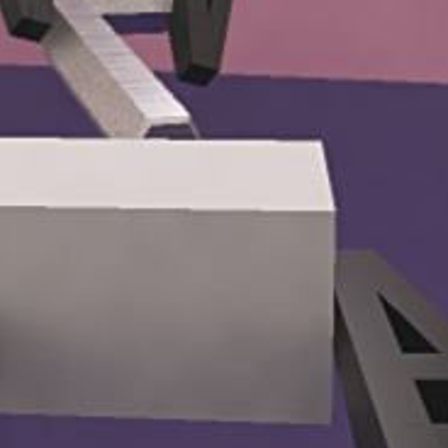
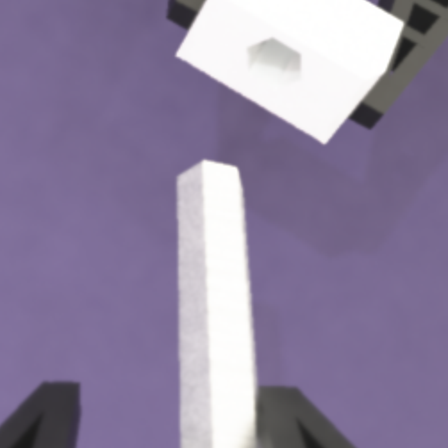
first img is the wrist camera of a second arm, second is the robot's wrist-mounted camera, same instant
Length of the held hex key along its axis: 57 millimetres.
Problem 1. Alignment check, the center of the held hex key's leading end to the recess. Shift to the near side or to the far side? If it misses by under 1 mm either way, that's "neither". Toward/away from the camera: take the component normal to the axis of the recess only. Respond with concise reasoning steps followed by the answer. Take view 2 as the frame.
View 2: leading end at [210, 180], recess at [274, 63]
View 1: leading end at [167, 154], recess at [158, 215]
Let g be the gap along the axis, d the offset away from view 2's camera, and s the offset to the right in view 2
s ≈ -0.2 mm
In view 2 it looks 19.3 mm out along the axis: 0.62 g + 0.79 d = 19.3
In view 1 it looks 6.8 mm out along the axis: 0.43 g - 0.9 d - 0.01 s = 6.8
Solving: g = 25.3 mm, d = 4.5 mm
Answer: near side
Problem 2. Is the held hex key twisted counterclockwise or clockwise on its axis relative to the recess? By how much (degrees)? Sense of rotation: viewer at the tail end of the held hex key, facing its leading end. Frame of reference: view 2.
5° counterclockwise
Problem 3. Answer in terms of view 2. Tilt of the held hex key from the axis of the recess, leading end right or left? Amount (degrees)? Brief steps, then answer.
Leading end at [210, 180]
30 mm back along its center line: [217, 358]
If it were straight, that would be at [129, 330]
The difference has a component of 91.0 px right
At about 8.09 px/mm, that's 91.0 / 8.09 = 11.2 mm
Its tail end leans asin(11.2 / 30) = 22° that way, so its leading end points left
Answer: 22° left
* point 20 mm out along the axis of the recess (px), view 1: [166, 133]
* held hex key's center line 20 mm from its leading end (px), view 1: [112, 86]
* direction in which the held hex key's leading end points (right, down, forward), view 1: [0.27, 0.28, -0.92]
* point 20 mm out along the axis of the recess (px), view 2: [234, 138]
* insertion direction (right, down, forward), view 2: [0.43, -0.60, 0.67]
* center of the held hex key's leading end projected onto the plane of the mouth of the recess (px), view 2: [262, 82]
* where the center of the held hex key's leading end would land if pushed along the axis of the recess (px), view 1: [157, 261]
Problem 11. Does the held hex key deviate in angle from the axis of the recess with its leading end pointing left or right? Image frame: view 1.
right
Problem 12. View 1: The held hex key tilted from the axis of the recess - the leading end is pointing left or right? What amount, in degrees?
22° right
